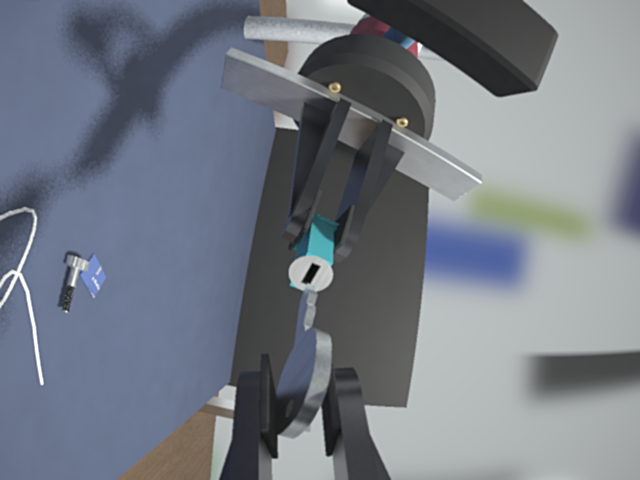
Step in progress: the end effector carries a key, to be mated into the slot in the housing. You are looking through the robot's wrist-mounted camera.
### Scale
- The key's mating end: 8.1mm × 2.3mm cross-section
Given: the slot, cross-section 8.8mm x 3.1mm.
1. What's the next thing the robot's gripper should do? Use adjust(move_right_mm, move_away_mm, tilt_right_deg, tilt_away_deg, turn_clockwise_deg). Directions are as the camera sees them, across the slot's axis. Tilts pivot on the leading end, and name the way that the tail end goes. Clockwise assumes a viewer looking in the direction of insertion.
adjust(-0.2, 0.0, 0, 0, 0)

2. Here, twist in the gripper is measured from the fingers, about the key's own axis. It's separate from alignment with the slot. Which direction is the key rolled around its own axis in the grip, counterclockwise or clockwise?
Clockwise
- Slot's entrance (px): [310, 274]
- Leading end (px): [309, 287]
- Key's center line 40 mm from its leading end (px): [298, 400]
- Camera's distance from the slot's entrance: 10.6 cm
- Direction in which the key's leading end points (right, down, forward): [0.04, -0.49, 0.87]
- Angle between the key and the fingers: 12.2°
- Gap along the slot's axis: 6.8 mm
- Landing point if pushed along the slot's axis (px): [311, 274]
